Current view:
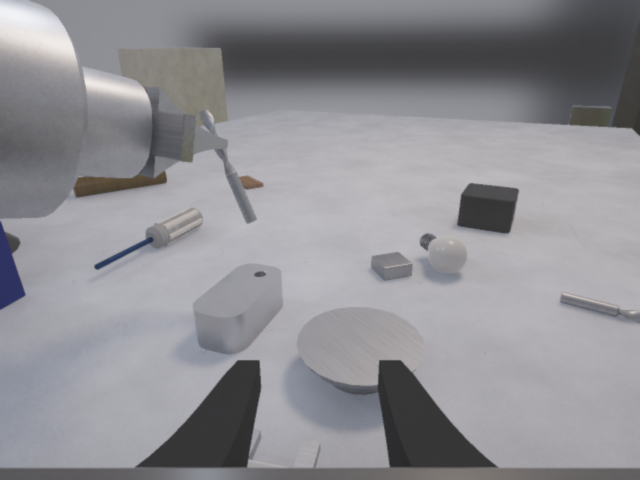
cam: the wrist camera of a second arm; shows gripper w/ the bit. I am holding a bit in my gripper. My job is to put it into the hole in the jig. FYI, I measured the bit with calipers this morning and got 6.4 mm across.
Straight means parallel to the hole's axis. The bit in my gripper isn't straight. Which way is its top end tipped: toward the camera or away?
Away from the camera.
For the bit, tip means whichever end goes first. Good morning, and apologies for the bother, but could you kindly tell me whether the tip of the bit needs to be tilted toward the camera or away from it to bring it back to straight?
Away
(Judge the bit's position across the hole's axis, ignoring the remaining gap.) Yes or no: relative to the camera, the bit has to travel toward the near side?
Yes
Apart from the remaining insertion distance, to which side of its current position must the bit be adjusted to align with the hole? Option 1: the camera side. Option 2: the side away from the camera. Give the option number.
1
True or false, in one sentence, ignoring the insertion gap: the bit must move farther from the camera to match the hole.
False, it must not move farther from the camera.
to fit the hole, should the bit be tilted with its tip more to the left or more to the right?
left
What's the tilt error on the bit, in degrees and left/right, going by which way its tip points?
19° right
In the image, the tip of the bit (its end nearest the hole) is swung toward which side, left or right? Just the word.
right
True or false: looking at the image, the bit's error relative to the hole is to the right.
False
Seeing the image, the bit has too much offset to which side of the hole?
The left
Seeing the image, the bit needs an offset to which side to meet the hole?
The right
